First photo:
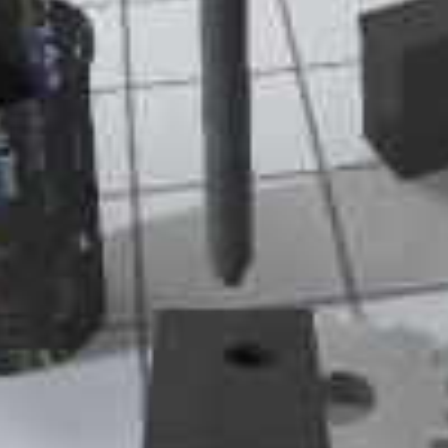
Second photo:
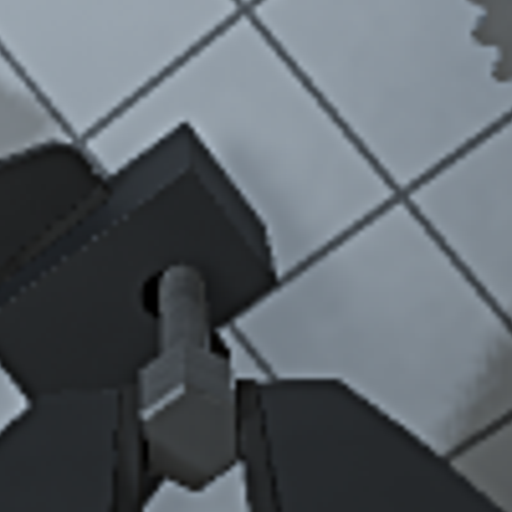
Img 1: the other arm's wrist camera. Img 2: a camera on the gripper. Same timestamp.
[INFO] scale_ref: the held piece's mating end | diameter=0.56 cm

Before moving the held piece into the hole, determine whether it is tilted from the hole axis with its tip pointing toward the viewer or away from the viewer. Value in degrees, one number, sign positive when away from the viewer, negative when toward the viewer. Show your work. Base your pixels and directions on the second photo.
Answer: Tip at (181, 279)
50 mm back along its center line: (190, 436)
If it were straight, that would be at (191, 446)
The difference has a component of 9.6 px toward the viewer
At about 10.24 px/mm, that's 9.6 / 10.24 = 0.9 mm
Its tail end leans asin(0.9 / 50) = 1° that way, so its tip points away from the viewer
So: 1

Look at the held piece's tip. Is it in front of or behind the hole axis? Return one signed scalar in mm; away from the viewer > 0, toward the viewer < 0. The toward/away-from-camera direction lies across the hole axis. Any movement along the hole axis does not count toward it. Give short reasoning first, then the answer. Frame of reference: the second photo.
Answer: The second photo: tip at (181, 279), hole at (165, 296)
The first photo: tip at (231, 283), hole at (252, 354)
Let g be the gap along the axis, d the offset away from the second photo's camera, and s the offset to the right in the second photo
s ≈ 2.2 mm
In the second photo it looks -2.1 mm out along the axis: 0.32 g + 0.95 d - 0.01 s = -2.1
In the first photo it looks 8.0 mm out along the axis: 0.9 g - 0.24 d + 0.36 s = 8.0
Solving: g = 6.8 mm, d = -4.5 mm
So: -4.5

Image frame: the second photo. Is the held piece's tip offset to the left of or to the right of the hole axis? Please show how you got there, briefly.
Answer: Tip at (181, 279), hole at (165, 296)
Gap along the axis ≈ 6.9 mm
Pushed straight in, it lands at (180, 262)
Its miss has a component of 16.9 px to the right
Scale that way ≈ 7.73 px/mm
Offset = 16.9 / 7.73 = 2.2 mm
So: Right

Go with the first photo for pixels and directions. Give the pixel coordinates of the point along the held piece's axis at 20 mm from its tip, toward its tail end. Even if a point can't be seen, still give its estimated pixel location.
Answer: (226, 119)

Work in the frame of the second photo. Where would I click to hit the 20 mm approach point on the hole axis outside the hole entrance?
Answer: (166, 353)

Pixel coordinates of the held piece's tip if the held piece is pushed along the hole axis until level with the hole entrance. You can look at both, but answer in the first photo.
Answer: (231, 338)
